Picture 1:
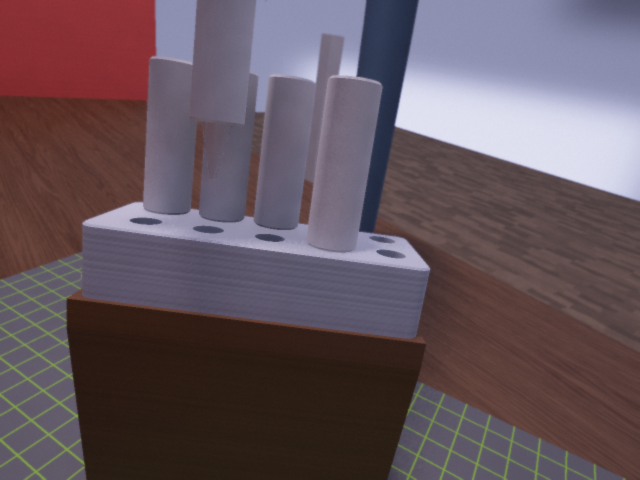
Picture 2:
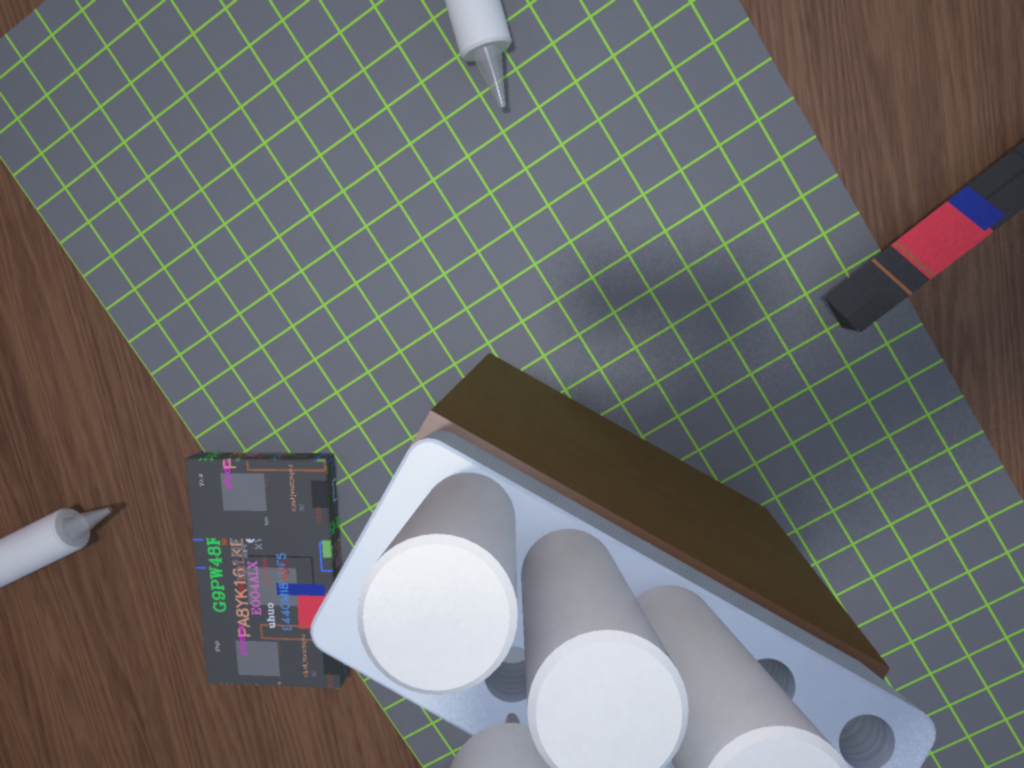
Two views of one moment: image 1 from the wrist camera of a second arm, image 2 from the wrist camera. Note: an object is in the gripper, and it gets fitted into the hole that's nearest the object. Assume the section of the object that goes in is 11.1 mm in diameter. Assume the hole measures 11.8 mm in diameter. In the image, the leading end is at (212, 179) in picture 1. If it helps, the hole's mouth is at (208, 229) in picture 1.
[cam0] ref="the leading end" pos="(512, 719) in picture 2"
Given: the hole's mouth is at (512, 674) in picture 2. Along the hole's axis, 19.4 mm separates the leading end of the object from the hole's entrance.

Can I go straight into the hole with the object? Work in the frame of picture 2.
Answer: Yes. It's lined up and straight, so slide it straight in.
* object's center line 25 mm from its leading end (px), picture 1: (218, 111)
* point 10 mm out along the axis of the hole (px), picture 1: (210, 204)
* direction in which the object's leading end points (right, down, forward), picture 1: [-0.14, 0.96, 0.23]
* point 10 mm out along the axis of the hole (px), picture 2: (512, 695)
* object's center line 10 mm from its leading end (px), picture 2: (512, 747)
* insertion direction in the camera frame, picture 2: [0.00, 0.00, 1.00]
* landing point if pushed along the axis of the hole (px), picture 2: (512, 674)
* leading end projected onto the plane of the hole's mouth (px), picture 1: (208, 229)
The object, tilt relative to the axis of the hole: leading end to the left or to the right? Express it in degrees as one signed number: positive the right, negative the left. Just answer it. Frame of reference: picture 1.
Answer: 0.0
